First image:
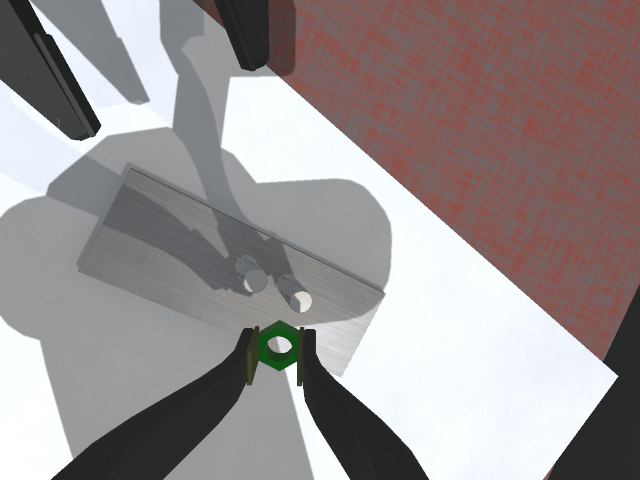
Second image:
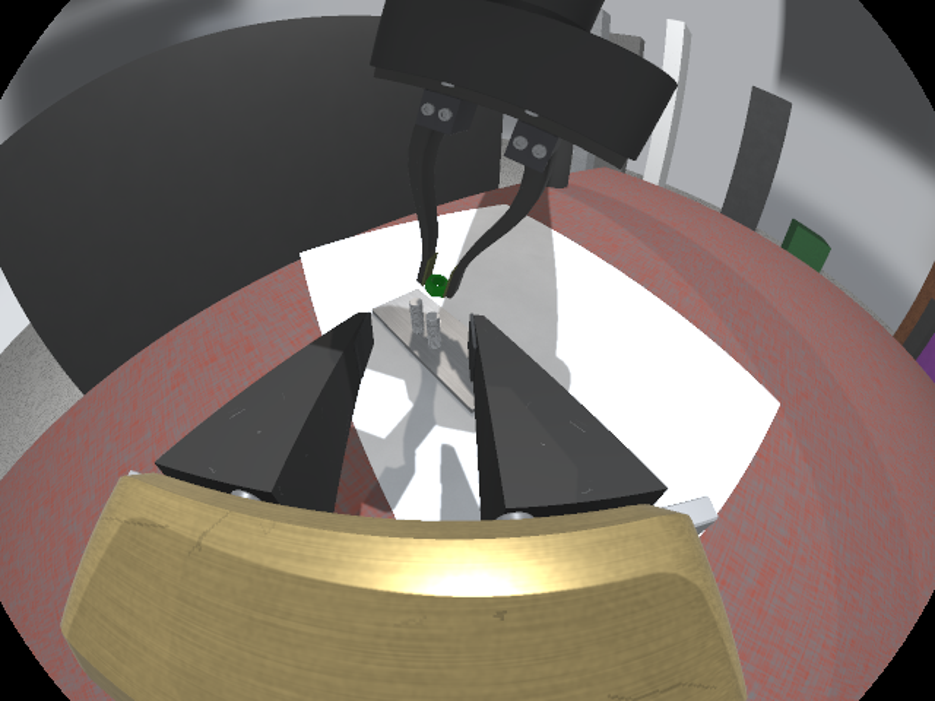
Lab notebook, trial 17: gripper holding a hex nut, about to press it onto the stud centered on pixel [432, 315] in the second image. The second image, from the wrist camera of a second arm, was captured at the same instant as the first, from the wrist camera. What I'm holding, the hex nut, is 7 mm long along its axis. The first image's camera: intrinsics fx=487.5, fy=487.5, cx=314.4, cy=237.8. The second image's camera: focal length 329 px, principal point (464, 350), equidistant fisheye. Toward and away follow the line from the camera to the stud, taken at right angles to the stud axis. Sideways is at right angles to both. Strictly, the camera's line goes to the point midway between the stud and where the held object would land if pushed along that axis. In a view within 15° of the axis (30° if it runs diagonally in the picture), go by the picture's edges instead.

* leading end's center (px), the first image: (280, 340)
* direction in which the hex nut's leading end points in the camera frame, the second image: [-0.28, 0.59, 0.75]

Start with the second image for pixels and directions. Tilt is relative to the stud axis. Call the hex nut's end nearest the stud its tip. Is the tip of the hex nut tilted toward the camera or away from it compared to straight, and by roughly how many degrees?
Away from the camera, 8.7°

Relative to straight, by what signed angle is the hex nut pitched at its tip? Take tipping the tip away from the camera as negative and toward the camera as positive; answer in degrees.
-8.7°
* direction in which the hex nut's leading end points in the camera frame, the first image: [0.01, -0.19, 0.98]
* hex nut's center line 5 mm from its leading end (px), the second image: (438, 283)

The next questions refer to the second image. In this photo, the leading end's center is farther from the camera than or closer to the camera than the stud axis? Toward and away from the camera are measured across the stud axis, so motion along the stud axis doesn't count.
farther
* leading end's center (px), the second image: (436, 290)
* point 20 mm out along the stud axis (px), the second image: (430, 285)

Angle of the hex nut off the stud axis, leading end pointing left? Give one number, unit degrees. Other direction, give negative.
14.8

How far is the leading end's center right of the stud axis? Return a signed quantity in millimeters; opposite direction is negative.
2.8

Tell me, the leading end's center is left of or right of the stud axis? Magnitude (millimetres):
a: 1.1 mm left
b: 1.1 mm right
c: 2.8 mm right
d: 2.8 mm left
c
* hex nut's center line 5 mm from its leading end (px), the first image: (279, 347)
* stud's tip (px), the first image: (255, 281)
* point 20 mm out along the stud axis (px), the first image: (267, 301)
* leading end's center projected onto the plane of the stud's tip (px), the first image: (278, 338)
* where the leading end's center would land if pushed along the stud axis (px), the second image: (436, 293)
